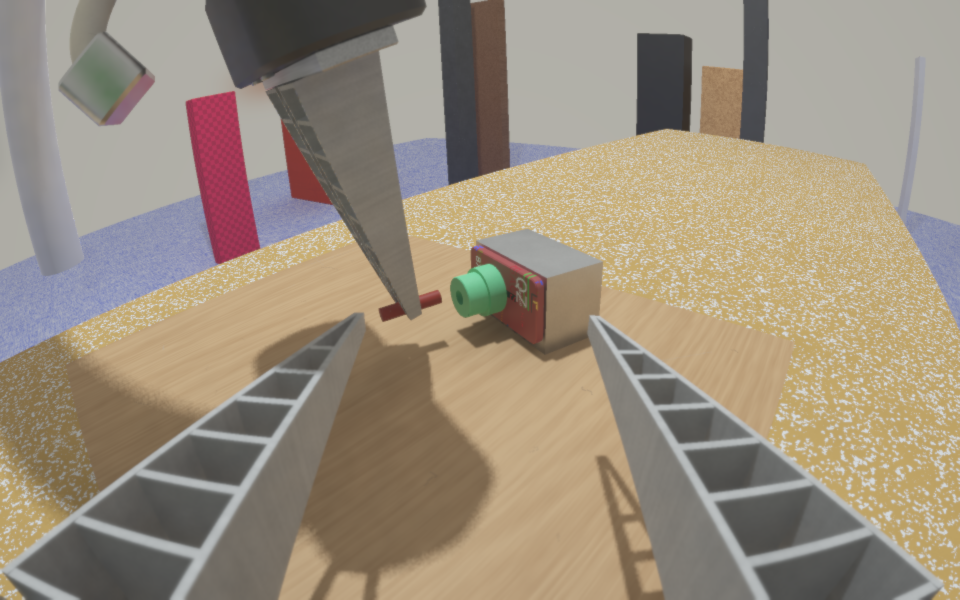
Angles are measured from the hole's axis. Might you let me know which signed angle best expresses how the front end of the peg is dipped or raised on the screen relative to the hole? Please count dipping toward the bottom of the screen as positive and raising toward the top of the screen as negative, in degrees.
-1.8°
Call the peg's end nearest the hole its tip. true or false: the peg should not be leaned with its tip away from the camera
false
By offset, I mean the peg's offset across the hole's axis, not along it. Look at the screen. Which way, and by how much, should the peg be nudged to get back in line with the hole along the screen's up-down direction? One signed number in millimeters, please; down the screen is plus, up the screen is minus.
+3 mm
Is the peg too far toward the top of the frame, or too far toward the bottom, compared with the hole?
Too far toward the top
